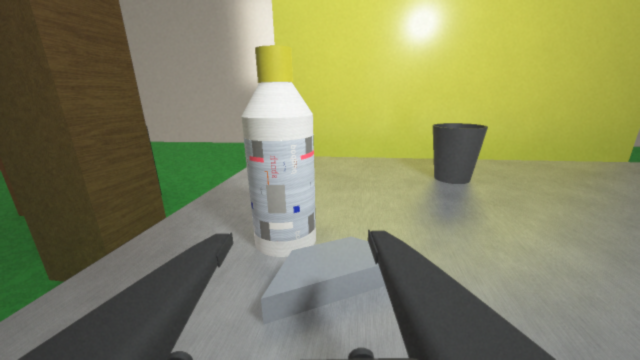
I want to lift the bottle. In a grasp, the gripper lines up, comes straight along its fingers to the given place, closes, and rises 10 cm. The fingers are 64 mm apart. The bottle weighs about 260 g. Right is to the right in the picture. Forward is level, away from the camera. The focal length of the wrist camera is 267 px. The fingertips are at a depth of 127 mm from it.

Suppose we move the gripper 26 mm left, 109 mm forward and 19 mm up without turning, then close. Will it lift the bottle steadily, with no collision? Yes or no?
Yes

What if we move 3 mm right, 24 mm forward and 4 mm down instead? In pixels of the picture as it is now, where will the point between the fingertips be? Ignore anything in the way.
[308, 221]

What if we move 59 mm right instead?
[424, 234]

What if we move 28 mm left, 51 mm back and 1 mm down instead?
[194, 328]

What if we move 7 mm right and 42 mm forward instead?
[315, 201]

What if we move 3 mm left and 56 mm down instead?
[300, 328]

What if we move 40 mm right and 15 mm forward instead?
[377, 220]

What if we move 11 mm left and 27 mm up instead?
[273, 183]

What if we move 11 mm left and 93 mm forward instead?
[294, 177]
